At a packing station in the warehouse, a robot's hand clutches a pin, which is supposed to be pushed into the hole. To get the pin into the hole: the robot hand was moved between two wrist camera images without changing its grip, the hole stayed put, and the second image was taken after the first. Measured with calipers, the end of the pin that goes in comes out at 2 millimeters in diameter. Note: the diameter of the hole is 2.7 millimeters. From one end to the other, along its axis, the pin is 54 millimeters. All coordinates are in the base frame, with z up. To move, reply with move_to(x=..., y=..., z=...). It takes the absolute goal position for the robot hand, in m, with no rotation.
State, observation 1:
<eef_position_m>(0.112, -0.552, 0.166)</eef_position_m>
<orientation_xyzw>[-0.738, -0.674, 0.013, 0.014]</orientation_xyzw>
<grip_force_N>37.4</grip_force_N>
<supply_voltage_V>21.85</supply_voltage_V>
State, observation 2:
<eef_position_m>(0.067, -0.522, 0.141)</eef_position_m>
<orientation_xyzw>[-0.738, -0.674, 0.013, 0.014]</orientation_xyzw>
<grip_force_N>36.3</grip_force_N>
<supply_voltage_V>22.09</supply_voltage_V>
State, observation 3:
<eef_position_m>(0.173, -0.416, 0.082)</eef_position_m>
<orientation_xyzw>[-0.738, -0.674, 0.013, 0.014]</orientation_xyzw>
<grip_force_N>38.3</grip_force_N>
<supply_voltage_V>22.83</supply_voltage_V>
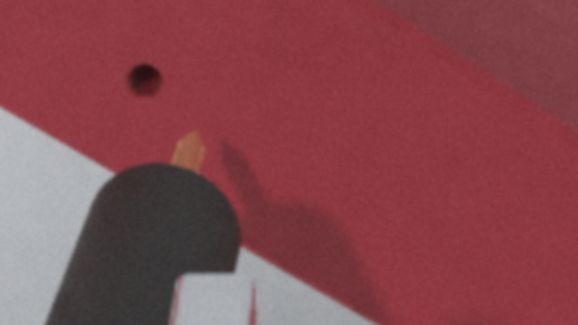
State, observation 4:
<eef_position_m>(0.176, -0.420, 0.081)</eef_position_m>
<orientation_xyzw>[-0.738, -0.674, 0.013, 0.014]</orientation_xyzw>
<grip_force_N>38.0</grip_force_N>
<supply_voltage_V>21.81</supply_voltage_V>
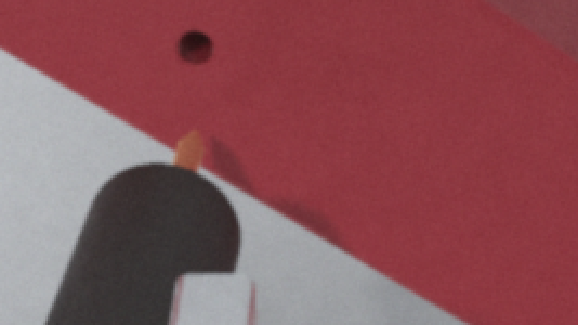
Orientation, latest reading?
[-0.738, -0.674, 0.013, 0.014]
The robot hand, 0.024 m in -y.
move_to(x=0.176, y=-0.444, z=0.081)
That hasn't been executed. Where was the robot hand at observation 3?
(0.173, -0.416, 0.082)
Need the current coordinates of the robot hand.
(0.176, -0.420, 0.081)
